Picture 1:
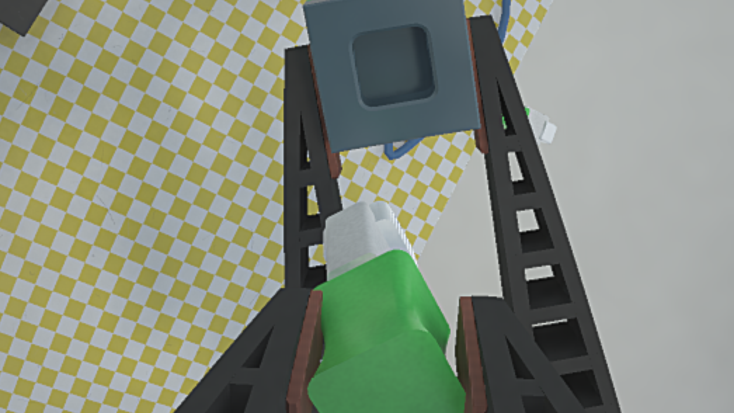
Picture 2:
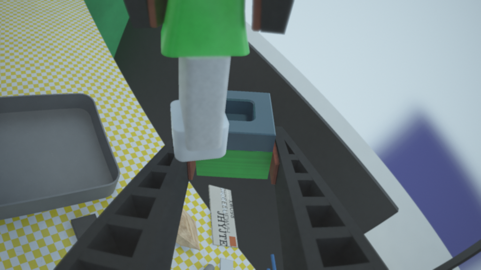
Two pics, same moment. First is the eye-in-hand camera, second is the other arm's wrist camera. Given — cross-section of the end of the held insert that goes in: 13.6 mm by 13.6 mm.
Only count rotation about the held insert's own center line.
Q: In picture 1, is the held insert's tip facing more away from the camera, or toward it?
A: away
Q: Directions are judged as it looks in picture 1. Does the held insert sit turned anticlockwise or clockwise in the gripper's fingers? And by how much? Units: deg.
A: 29° anticlockwise
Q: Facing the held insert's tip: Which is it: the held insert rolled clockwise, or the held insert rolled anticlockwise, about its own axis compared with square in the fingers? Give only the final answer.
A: clockwise
